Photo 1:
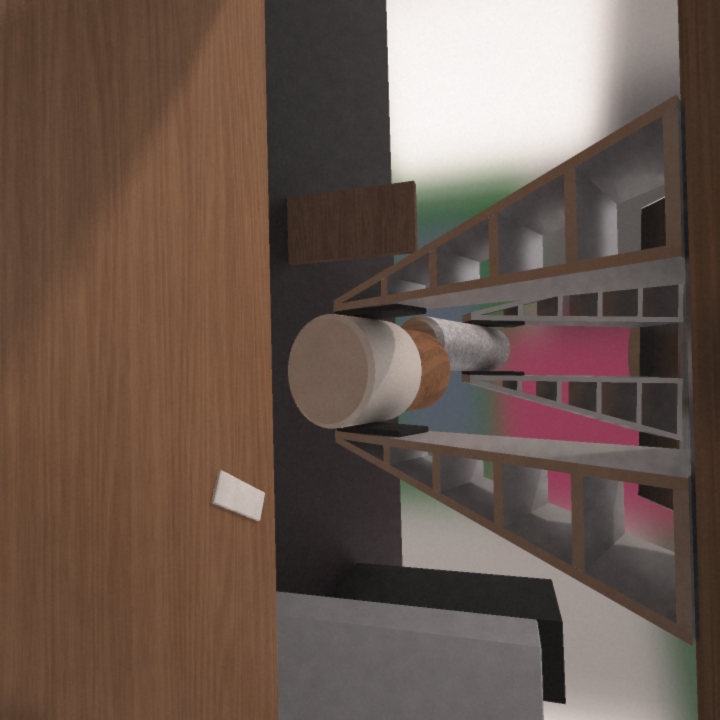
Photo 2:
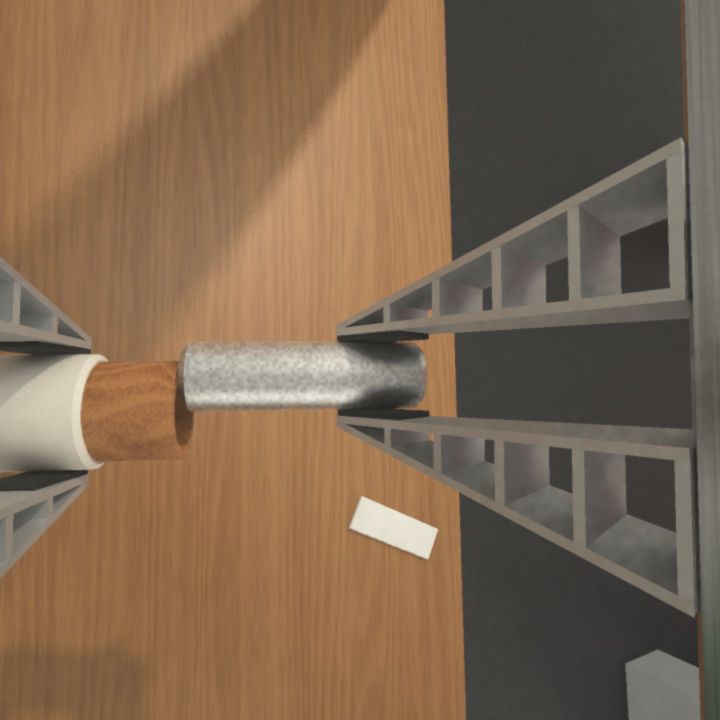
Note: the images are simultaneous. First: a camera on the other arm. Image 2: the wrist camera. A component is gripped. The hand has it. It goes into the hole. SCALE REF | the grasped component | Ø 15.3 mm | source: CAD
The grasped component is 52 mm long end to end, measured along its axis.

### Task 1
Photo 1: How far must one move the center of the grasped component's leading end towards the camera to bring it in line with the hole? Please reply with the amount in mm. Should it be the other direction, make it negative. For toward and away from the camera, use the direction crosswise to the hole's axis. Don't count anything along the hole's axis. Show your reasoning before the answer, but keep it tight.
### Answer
Photo 1: tip at (416, 343), hole at (414, 370)
Photo 2: tip at (184, 376), hole at (184, 409)
Let g be the gap along the axis, d the offset away from photo 1's camera, and s the offset downward in photo 1
s ≈ -7.2 mm
In photo 1 it looks 0.6 mm out along the axis: 0.51 g - 0.86 d - 0.05 s = 0.6
In photo 2 it looks 0.0 mm out along the axis: 0.98 g + 0.22 d + 0.02 s = 0.0
Solving: g = 0.2 mm, d = -0.2 mm
Final answer: -0.2
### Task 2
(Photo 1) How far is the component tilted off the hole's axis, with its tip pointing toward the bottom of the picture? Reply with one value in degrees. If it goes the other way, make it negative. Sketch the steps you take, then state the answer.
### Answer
Tip at (416, 343)
50 mm back along its center line: (488, 349)
If it were straight, that would be at (488, 348)
The difference has a component of 0.5 px toward the bottom of the picture
At about 2.83 px/mm, that's 0.5 / 2.83 = 0.2 mm
Its back end leans asin(0.2 / 50) = 0° that way
Final answer: 0
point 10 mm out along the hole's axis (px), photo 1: (432, 369)
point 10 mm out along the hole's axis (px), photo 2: (231, 408)
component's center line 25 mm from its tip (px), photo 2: (300, 375)
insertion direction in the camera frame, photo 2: [-0.99, 0.00, -0.13]
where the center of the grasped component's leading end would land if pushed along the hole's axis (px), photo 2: (183, 376)
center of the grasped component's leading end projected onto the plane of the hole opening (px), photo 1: (416, 343)
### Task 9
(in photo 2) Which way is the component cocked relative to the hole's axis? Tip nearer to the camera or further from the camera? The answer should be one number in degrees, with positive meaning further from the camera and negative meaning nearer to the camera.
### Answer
0
